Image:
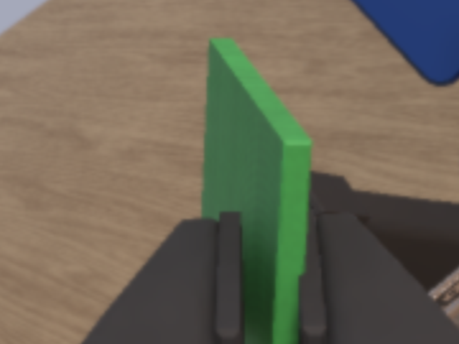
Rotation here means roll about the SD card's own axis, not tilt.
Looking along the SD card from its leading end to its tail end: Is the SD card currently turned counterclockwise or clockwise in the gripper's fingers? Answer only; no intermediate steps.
Counterclockwise
